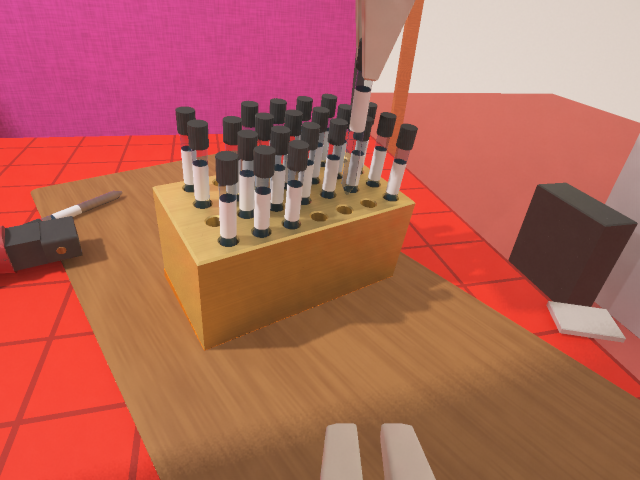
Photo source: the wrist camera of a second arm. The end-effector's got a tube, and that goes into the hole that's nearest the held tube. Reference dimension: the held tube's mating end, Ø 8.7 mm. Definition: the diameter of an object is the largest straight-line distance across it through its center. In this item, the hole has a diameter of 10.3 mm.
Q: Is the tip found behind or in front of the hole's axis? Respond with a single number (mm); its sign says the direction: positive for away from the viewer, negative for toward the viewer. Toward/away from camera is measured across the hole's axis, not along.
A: 3.1
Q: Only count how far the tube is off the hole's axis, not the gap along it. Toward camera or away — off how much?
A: 3.1 mm away from the camera.
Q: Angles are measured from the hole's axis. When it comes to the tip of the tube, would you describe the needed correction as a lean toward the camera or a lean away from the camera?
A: Toward
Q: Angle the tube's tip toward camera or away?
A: toward
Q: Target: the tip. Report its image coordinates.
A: (346, 193)
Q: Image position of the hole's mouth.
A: (344, 209)
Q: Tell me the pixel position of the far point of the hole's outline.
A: (345, 205)
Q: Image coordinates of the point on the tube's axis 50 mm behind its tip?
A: (358, 122)
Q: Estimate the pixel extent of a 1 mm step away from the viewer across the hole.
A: 0.8
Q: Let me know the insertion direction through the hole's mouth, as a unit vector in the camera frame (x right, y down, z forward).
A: [-0.12, 0.79, 0.61]
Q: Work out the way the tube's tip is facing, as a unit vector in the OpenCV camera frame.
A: [-0.08, 0.73, 0.68]
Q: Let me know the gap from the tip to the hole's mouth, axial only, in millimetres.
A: 9.9 mm
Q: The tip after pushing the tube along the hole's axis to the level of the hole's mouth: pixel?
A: (344, 206)
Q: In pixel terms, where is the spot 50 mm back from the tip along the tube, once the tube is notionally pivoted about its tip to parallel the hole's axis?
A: (361, 118)
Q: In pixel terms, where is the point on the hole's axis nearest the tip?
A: (347, 196)
